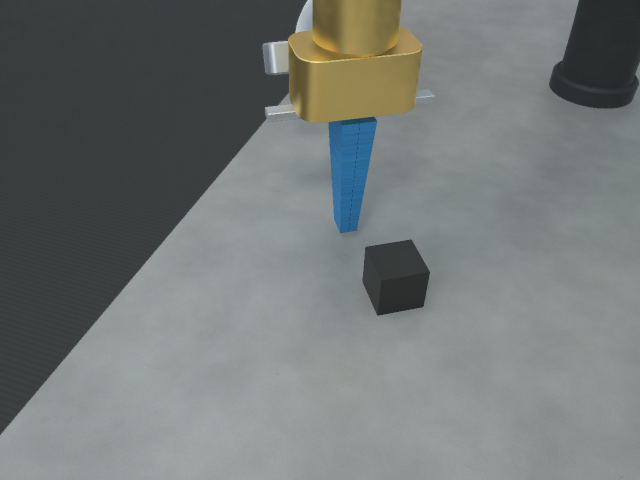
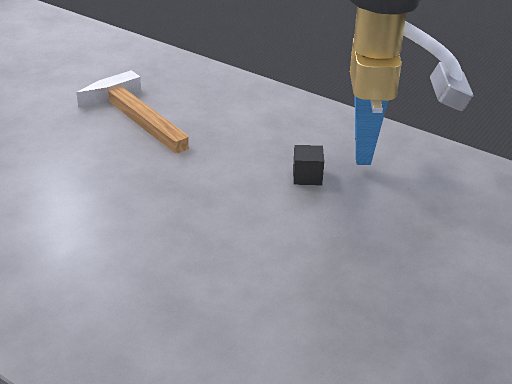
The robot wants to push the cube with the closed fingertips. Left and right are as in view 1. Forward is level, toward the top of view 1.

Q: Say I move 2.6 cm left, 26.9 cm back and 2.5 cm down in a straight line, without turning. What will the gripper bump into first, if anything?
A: The table
